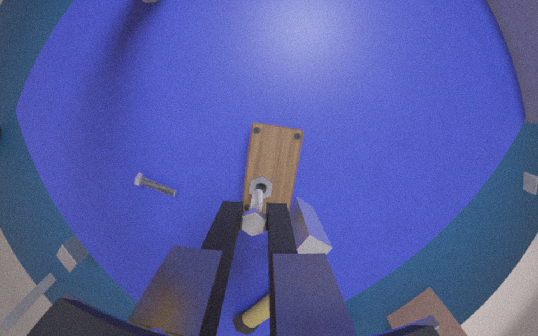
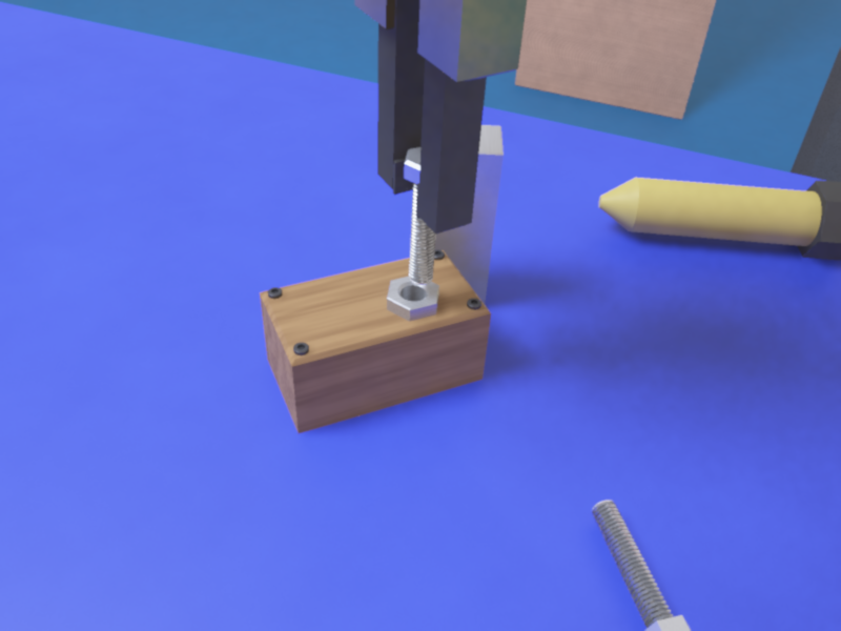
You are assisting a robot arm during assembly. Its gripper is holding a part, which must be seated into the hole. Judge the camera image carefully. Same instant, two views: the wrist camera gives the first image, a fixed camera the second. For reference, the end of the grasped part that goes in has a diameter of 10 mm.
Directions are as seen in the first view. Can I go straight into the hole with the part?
No. Shift the part 2 mm to the right and 2 mm toward the viewer. Then guide it straight in.
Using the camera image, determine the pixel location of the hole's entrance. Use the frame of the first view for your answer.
[260, 189]
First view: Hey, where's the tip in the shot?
[258, 194]
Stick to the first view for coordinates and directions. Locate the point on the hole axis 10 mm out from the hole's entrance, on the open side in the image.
[260, 193]
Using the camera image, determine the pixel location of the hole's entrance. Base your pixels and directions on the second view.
[413, 291]
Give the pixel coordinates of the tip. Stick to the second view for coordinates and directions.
[420, 277]
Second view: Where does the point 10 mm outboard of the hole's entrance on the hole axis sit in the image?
[414, 271]
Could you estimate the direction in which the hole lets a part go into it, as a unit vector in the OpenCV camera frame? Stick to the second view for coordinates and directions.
[-0.04, 0.75, 0.66]
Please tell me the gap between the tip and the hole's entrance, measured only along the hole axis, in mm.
8 mm
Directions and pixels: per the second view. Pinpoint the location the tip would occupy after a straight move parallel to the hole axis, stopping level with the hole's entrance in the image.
[420, 292]
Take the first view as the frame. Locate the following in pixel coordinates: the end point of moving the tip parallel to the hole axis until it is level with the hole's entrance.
[258, 191]
